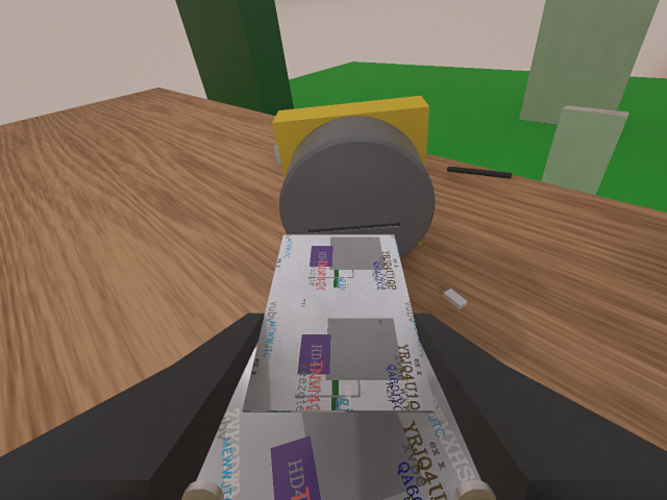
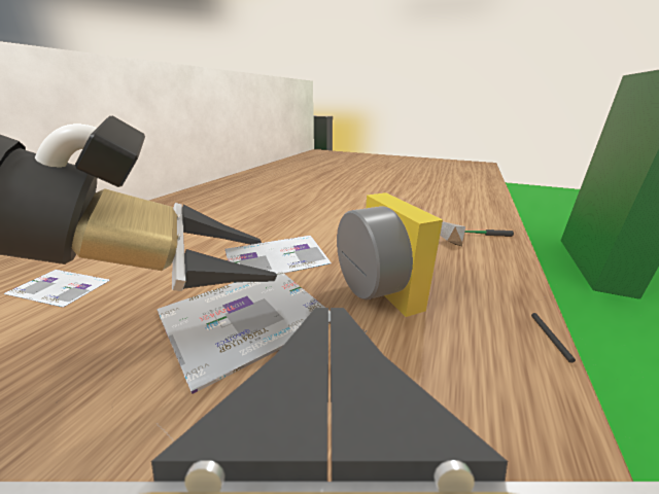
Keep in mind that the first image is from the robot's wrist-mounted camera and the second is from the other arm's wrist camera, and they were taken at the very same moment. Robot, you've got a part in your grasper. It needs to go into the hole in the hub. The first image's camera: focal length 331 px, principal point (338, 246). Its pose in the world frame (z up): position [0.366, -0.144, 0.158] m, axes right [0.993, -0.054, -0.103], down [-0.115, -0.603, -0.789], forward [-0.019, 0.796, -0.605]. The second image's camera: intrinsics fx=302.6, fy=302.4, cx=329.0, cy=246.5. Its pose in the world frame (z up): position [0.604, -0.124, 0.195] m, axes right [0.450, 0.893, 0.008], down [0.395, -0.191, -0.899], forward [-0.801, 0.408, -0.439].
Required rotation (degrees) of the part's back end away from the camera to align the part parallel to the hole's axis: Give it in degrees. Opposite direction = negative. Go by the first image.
1
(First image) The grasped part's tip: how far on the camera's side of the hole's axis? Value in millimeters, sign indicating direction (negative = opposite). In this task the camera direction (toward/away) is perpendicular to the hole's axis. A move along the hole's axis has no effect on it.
18
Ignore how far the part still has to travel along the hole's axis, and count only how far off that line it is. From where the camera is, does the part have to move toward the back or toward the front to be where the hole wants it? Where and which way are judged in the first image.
back
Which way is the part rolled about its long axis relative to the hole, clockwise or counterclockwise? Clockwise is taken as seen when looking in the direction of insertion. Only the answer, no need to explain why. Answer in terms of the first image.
Clockwise
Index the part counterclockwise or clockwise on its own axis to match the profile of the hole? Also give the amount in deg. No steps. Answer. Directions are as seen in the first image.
Counterclockwise, 6 degrees
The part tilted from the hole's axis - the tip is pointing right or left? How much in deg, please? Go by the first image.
Left, 1 degree
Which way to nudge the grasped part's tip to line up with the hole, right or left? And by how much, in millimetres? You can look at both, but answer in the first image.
Right, 8 mm
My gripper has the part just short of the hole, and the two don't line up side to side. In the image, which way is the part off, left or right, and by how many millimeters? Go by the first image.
Left, 8 mm
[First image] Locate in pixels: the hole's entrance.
(354, 228)
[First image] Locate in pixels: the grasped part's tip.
(338, 235)
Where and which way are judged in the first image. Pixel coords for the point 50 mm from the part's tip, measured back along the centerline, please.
(338, 313)
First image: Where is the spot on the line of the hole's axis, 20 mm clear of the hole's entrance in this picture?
(355, 248)
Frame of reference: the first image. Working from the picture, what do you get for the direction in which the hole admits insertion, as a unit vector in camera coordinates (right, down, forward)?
[0.01, -0.61, 0.79]
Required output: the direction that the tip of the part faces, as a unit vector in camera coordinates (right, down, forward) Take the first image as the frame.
[0.00, -0.60, 0.80]
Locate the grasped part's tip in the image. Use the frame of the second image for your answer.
(320, 248)
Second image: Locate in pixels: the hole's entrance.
(352, 262)
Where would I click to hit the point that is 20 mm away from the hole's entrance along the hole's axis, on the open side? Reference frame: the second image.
(335, 266)
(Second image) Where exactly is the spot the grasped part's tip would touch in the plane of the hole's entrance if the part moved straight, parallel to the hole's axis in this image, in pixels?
(350, 243)
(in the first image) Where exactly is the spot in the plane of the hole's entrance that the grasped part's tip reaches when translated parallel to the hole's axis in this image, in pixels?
(339, 201)
